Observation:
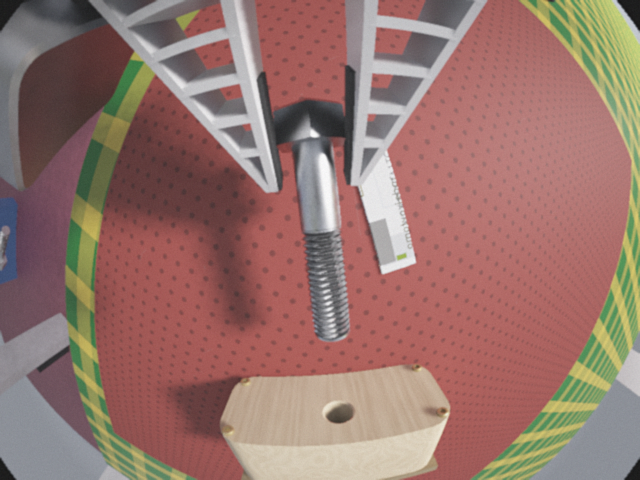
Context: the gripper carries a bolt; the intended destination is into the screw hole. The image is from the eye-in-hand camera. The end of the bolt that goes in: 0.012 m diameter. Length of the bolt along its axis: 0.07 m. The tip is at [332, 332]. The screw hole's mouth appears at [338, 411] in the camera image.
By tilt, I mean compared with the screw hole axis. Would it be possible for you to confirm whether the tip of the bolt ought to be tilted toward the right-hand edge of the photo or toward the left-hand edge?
It ought to be tilted toward the left-hand edge.

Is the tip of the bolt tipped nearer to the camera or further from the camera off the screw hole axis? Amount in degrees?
2.0° further

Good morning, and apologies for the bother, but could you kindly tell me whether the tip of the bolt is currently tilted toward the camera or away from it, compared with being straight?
Away

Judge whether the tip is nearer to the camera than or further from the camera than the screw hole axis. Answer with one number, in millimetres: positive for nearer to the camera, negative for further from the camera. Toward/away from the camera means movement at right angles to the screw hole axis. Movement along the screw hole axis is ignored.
0.6

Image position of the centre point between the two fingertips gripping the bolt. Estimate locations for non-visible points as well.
[313, 180]

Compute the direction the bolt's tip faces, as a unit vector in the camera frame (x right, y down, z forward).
[0.11, 0.97, 0.20]

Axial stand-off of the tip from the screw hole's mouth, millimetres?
41.8 mm

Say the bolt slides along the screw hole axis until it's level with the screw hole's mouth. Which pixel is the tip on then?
[337, 412]
